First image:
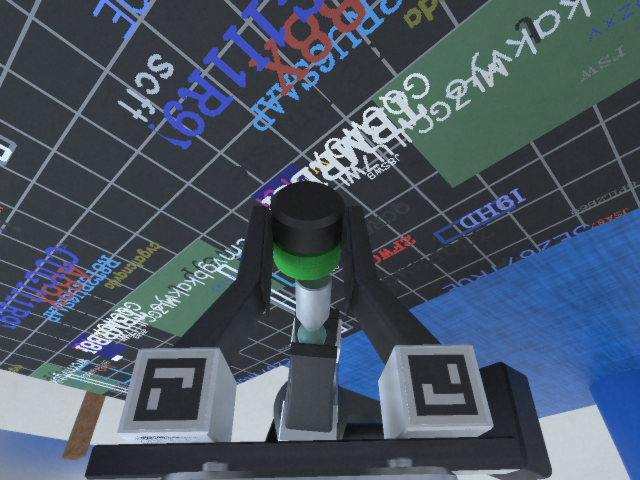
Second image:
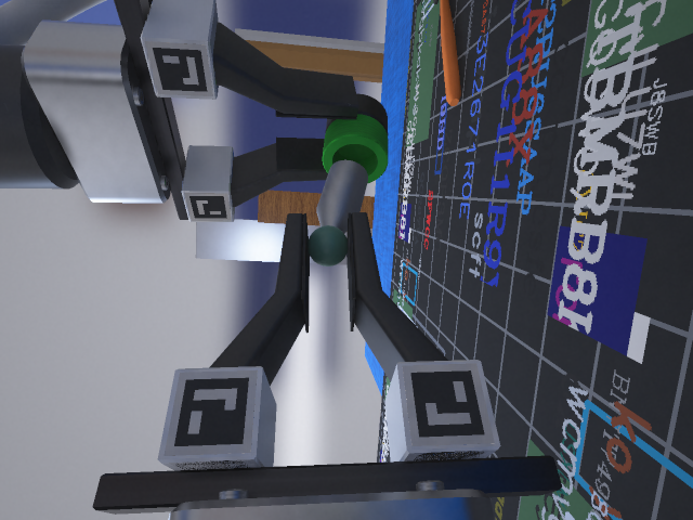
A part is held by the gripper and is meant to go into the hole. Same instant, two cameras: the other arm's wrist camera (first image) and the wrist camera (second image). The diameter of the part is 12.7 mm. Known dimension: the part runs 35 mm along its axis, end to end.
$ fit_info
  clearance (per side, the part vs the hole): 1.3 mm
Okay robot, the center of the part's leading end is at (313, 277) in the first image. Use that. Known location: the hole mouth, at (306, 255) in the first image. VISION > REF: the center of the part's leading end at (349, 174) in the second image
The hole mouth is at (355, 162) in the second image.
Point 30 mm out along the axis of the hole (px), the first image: (305, 308)
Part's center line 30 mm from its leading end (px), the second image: (327, 247)
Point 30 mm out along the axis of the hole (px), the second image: (350, 230)
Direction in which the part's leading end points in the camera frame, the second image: [0.20, -0.79, 0.58]
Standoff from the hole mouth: 9 mm
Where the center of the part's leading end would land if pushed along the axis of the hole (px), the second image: (350, 155)
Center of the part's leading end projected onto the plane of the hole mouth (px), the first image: (314, 259)
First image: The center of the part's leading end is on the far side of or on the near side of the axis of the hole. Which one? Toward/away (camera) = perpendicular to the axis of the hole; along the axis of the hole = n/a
Near side
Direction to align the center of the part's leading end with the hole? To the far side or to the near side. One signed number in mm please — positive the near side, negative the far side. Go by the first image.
-2
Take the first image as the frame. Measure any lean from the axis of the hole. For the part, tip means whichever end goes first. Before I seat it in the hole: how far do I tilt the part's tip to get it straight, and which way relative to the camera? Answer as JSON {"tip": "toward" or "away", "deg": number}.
{"tip": "toward", "deg": 9}
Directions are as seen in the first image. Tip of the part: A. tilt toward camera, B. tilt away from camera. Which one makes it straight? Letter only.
A
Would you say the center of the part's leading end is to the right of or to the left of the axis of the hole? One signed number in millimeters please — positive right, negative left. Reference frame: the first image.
3
